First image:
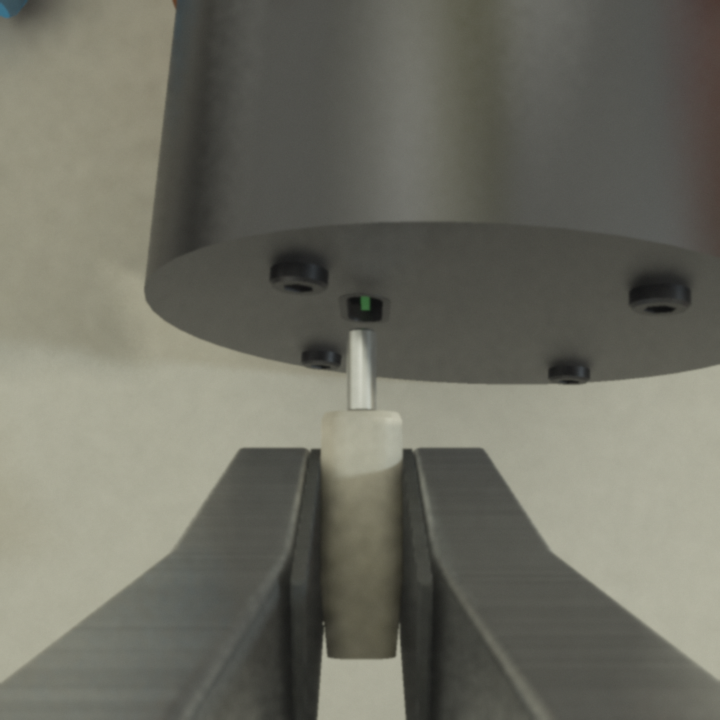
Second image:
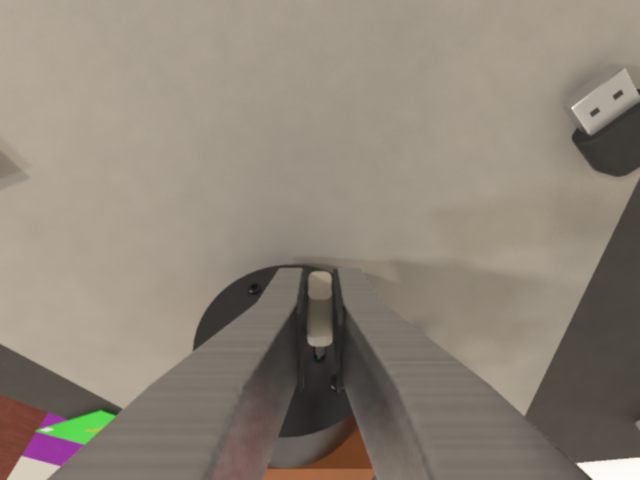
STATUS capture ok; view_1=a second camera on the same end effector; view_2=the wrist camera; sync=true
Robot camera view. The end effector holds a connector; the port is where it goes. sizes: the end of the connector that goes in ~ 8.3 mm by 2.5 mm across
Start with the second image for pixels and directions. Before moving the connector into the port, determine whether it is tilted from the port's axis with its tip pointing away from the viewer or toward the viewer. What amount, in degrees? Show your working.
If it were straight, the connector would be seen about 30° from end-on
It's seen about 30° from end-on
Its rear end leans 30 - 30 = 0°
Answer: 0 degrees

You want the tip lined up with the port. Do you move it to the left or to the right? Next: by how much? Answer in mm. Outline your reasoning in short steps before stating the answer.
Tip at [320, 343], port at [319, 347]
Gap along the axis ≈ 2.6 mm
Pushed straight in, it lands at [319, 347]
Its miss has a component of 0.4 px to the right
Scale that way ≈ 3.36 px/mm
Offset = 0.4 / 3.36 = 0.1 mm
Answer: 0.1 mm left

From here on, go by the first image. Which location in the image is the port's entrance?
[364, 309]

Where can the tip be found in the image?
[361, 338]

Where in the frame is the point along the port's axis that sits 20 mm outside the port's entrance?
[349, 542]

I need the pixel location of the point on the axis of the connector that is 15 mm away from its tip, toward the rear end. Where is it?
[361, 513]

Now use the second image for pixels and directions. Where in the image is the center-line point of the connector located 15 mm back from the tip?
[320, 312]

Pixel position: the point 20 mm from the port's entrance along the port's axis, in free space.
[323, 306]

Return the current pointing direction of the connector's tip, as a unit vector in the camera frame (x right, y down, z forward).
[0.00, 0.75, 0.66]

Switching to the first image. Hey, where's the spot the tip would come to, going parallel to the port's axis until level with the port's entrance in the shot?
[363, 308]

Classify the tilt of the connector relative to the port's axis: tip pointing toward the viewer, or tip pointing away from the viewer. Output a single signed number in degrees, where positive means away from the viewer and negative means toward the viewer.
0
